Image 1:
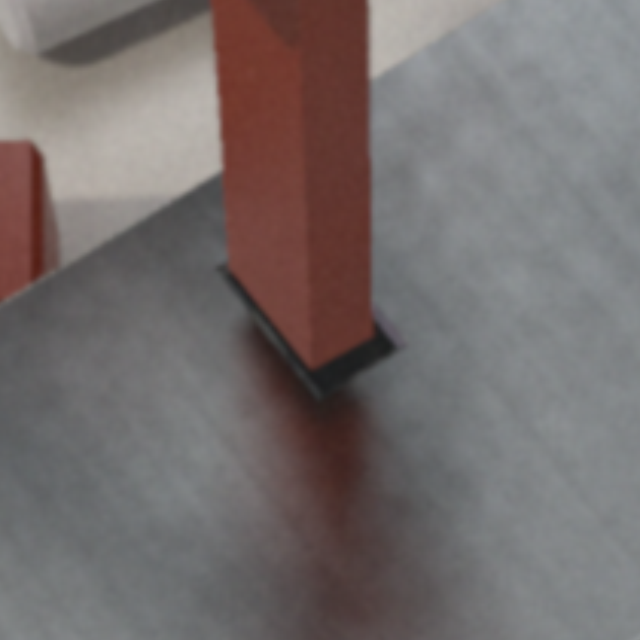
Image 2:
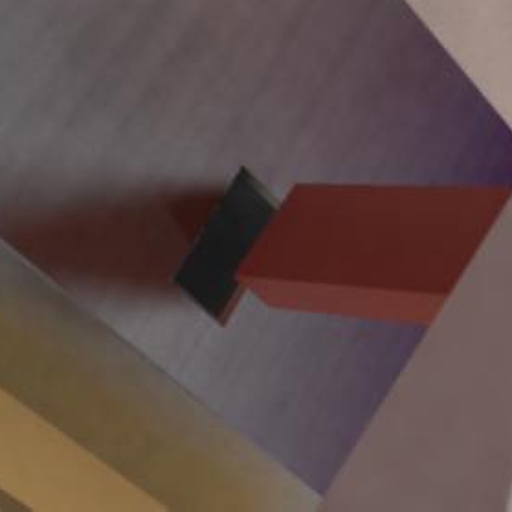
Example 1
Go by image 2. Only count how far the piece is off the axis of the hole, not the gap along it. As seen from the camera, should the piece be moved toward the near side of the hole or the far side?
near

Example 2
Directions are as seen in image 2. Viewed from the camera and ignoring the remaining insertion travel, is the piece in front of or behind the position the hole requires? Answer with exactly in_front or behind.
behind

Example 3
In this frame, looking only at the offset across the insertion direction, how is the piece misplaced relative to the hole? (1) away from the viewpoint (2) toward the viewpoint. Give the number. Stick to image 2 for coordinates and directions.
1

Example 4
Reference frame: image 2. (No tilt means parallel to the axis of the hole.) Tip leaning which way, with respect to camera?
Away from the camera.

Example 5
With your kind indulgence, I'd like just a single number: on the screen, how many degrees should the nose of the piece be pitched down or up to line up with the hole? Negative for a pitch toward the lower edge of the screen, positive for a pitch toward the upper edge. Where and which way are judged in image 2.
-1.6°

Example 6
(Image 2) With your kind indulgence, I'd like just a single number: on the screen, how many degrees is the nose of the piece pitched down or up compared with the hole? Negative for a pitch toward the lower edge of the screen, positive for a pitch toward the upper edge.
+1.6°

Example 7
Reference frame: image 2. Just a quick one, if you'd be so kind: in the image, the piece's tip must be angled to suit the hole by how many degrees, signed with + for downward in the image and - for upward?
+1.6°
